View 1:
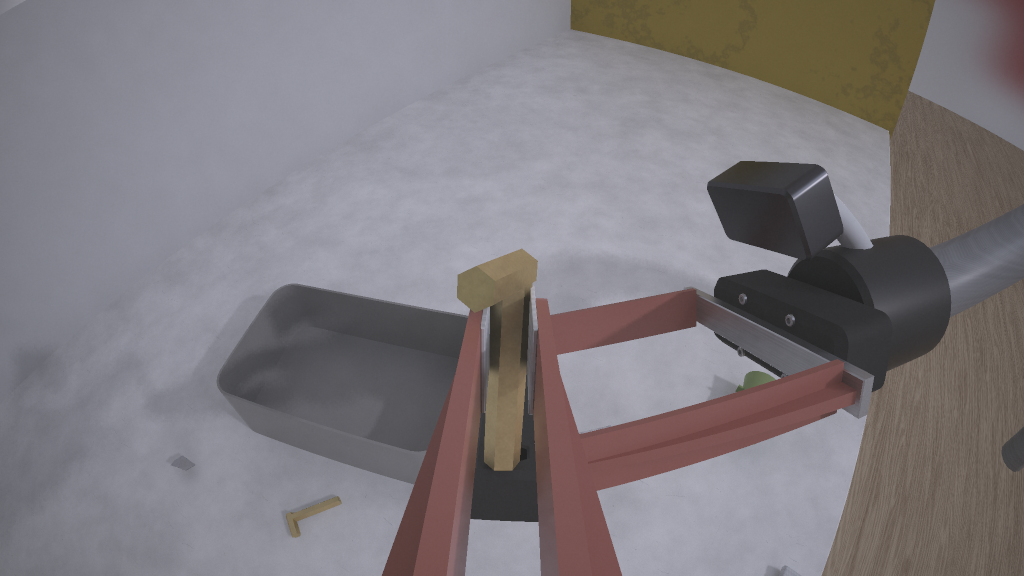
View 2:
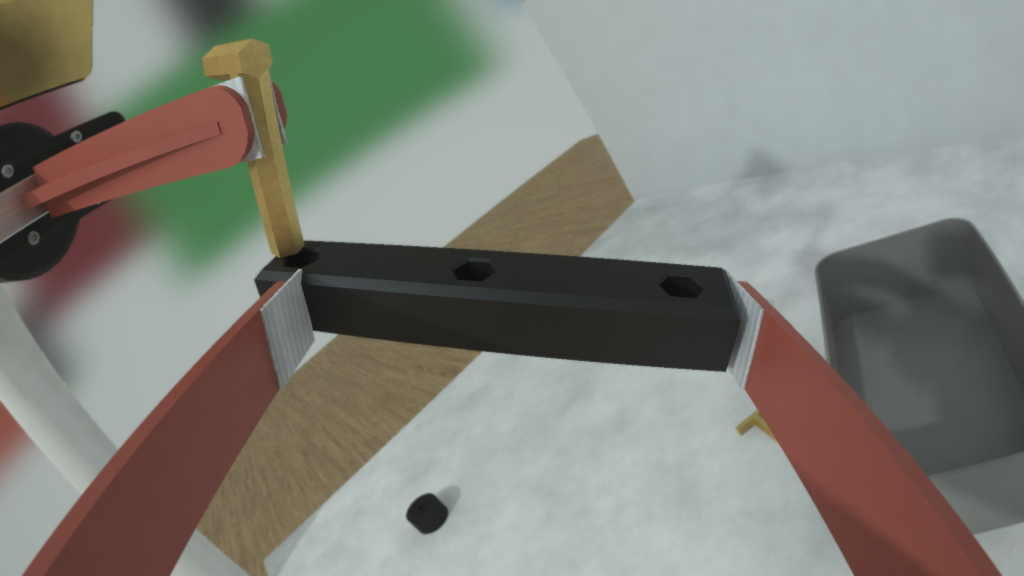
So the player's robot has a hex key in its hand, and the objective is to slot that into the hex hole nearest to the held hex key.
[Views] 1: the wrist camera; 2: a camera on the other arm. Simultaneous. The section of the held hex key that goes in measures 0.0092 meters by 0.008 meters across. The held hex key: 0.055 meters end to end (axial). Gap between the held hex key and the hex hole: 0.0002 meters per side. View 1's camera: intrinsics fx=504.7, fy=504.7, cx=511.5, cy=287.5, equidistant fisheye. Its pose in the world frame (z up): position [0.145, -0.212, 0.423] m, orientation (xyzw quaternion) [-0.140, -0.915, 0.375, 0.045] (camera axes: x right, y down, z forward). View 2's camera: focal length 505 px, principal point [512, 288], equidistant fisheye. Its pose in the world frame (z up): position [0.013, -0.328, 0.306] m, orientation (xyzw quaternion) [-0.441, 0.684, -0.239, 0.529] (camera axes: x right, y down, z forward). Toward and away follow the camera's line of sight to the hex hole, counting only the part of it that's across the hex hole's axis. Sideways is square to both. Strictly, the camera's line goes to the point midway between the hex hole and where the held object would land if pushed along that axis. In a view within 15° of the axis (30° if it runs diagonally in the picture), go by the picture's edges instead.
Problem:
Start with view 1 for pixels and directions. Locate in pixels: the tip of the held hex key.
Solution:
[501, 463]
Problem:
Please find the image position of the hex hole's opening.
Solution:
[511, 451]
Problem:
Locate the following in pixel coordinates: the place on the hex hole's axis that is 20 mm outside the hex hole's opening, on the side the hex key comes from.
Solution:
[515, 385]
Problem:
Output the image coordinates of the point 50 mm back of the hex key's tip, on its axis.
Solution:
[512, 272]
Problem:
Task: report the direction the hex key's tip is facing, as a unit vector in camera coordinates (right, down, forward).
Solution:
[-0.06, 0.96, 0.26]
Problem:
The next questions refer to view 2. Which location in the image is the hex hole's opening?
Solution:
[302, 257]
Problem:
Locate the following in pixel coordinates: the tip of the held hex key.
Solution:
[288, 251]
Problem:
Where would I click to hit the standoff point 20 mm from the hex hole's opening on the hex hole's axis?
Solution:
[284, 183]
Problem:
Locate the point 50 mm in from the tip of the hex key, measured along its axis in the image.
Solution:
[246, 59]
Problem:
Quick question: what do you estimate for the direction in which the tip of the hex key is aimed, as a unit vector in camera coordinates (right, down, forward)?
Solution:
[0.03, 0.83, 0.55]
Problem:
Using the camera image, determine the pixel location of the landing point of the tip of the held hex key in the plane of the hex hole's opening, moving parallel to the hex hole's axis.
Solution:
[288, 251]
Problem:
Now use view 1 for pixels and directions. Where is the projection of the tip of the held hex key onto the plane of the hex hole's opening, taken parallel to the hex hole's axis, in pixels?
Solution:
[501, 463]
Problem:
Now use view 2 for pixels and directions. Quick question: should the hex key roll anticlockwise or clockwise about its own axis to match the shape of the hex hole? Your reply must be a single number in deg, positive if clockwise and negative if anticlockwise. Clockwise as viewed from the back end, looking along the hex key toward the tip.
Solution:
-24
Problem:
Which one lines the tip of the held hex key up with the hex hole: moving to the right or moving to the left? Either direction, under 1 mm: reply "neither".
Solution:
right
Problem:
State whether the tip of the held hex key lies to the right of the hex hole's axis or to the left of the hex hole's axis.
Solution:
left
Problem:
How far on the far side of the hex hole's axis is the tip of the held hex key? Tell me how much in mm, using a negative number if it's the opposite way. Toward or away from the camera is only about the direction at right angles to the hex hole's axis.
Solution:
5.6
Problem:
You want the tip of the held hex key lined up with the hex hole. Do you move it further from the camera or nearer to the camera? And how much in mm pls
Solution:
nearer, 5.6 mm
